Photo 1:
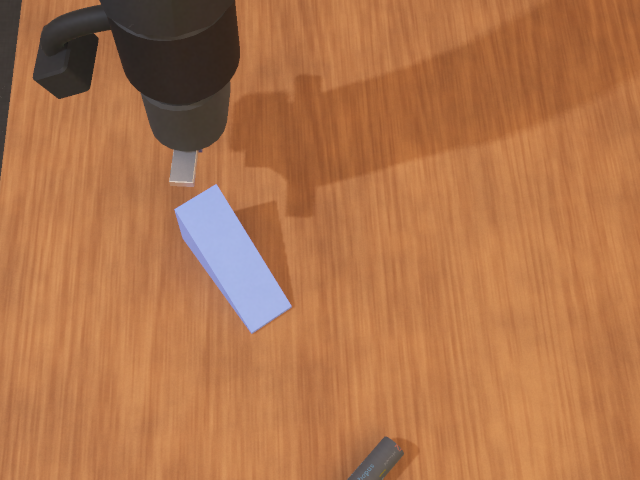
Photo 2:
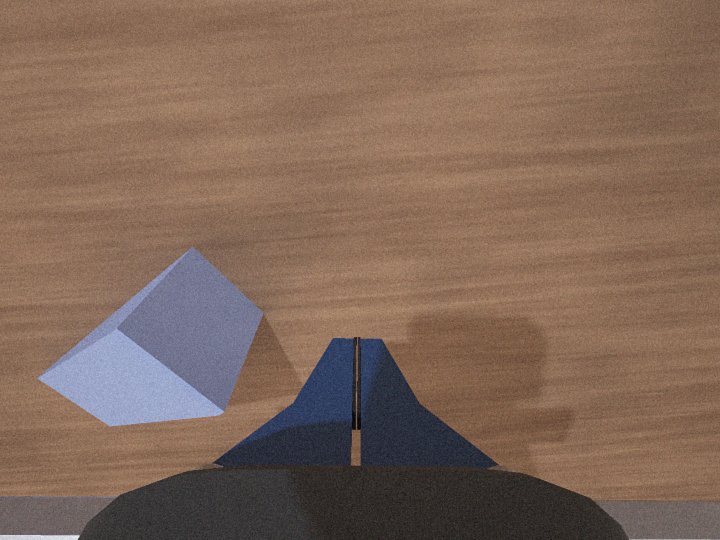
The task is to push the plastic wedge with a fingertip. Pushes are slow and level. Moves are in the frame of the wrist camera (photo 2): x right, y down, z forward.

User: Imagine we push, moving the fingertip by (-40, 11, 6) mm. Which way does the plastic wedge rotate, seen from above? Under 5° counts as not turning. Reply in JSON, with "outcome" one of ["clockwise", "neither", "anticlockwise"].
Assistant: {"outcome": "neither"}

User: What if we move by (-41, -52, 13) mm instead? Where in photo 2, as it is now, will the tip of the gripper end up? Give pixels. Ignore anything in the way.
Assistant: (212, 152)

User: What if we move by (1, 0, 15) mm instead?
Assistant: (361, 335)

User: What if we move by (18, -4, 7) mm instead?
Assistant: (423, 324)
